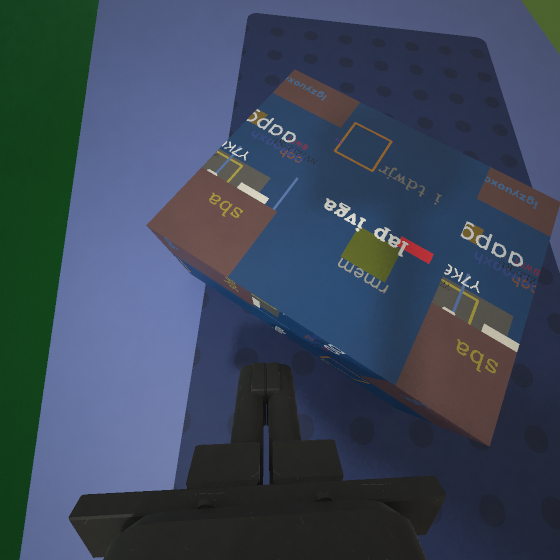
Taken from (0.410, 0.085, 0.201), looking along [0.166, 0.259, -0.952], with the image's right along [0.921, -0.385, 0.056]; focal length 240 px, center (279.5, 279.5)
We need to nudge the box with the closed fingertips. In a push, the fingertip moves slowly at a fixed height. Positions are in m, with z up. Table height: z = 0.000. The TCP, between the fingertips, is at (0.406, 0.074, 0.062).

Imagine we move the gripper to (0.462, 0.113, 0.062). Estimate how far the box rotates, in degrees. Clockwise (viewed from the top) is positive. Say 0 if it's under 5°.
0

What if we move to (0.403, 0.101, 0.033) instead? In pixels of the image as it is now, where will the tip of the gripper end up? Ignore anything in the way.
(247, 338)

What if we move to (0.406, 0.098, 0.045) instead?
(251, 339)

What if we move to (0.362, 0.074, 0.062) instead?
(184, 416)
